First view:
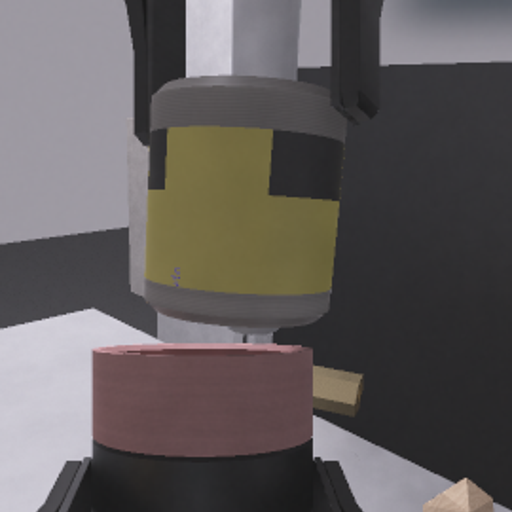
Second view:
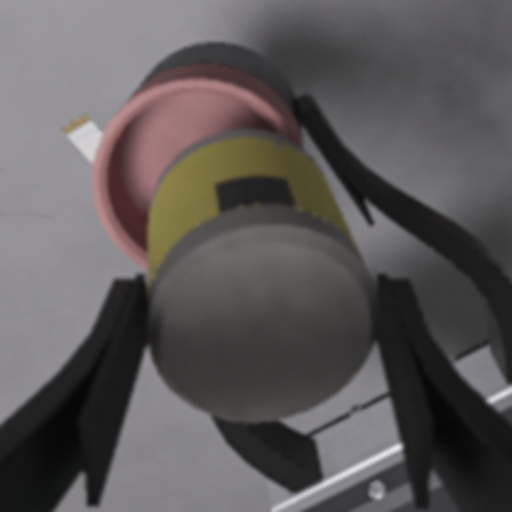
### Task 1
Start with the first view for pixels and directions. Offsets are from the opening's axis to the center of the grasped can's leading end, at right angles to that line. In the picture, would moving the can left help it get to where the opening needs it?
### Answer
Yes
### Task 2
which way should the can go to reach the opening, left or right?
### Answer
left
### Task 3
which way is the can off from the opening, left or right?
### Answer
right
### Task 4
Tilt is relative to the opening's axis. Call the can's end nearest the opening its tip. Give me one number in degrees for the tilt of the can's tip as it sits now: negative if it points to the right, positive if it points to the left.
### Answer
+3°
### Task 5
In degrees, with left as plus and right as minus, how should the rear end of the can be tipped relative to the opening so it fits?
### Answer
+3°
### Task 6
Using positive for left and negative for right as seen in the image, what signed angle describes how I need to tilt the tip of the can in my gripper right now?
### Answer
-3°
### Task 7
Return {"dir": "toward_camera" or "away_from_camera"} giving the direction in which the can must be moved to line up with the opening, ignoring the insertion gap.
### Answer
{"dir": "away_from_camera"}
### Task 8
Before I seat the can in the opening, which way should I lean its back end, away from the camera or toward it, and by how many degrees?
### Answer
Away from the camera, by 10 degrees.
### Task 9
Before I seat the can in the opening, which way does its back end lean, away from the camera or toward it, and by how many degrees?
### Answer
Toward the camera, by 10 degrees.
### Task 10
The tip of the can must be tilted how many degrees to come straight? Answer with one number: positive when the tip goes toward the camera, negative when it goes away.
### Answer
+10°
